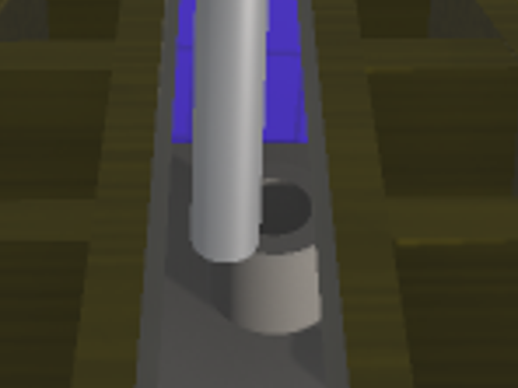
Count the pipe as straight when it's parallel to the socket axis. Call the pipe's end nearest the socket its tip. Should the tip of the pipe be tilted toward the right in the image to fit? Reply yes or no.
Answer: yes
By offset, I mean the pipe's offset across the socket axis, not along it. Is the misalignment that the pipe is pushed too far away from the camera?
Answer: No
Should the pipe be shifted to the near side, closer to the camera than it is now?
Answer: No
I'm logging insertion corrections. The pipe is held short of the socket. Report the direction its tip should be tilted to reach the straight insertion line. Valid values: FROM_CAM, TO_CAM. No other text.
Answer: FROM_CAM
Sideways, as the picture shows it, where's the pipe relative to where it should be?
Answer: Too far left
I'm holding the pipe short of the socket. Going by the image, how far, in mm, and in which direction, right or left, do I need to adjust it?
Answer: 5.4 mm, right
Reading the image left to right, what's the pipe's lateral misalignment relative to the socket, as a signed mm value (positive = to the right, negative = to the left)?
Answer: -5.4 mm
